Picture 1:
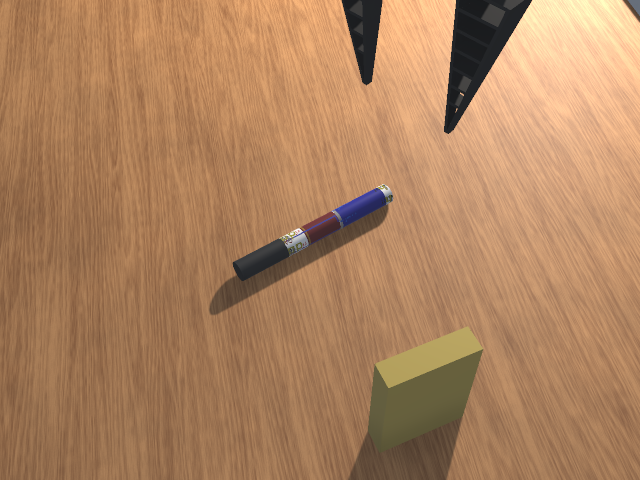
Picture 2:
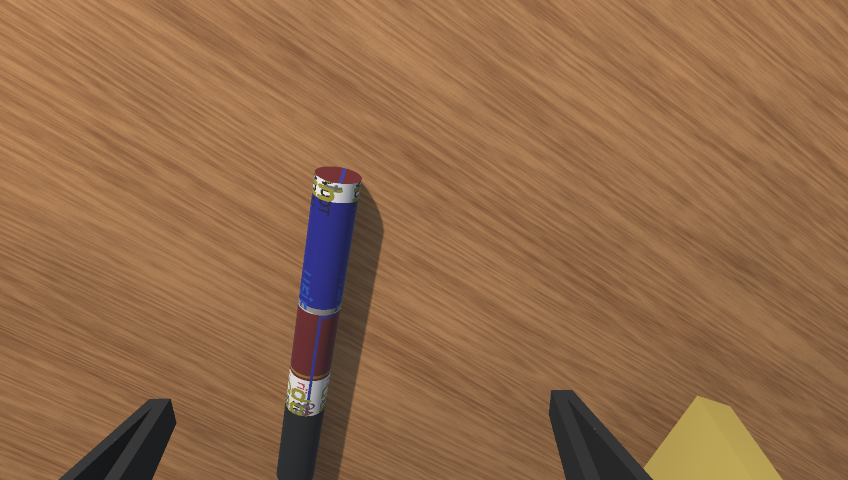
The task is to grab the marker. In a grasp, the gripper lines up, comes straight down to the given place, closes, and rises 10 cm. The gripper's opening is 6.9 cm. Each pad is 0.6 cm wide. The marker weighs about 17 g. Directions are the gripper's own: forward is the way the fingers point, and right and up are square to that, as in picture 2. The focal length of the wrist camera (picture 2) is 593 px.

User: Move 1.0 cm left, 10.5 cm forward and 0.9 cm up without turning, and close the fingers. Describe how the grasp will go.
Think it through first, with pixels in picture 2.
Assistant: Open fingertips: (252, 174) and (457, 171)
Their height above the table: 0.9 cm
Way in: clear.
The fingers overlap it by 0.7 cm from their tips.
They only catch its edge, so the first finger pushes it aside.
Answer: A finger catches its edge, and pushes it aside.

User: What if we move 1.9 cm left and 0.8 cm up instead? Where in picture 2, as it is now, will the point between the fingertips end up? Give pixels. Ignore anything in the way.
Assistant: (250, 374)
